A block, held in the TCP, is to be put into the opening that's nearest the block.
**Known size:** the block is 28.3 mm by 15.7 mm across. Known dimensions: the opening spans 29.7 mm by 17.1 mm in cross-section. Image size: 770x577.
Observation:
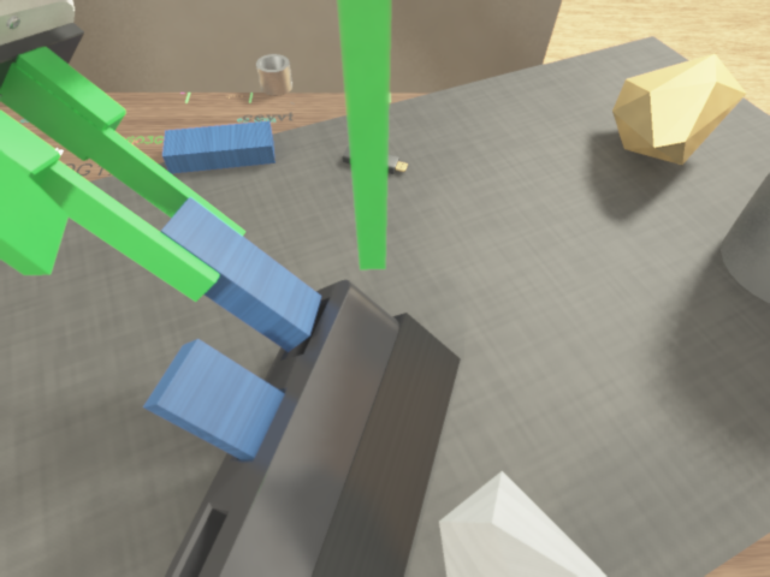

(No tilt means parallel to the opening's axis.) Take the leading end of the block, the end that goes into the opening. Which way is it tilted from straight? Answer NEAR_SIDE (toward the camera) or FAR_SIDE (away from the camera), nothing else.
NEAR_SIDE
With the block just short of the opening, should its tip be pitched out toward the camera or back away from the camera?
Back away from the camera
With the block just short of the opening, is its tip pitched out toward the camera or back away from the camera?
Out toward the camera
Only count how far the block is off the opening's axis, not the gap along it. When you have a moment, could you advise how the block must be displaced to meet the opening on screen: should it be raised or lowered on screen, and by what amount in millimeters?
Lowered, 1.9 mm
